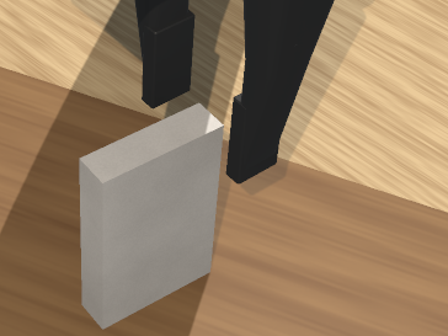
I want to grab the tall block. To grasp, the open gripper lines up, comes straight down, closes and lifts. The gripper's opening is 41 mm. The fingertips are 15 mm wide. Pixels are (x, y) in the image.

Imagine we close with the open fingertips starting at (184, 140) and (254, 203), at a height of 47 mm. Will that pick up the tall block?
Yes.
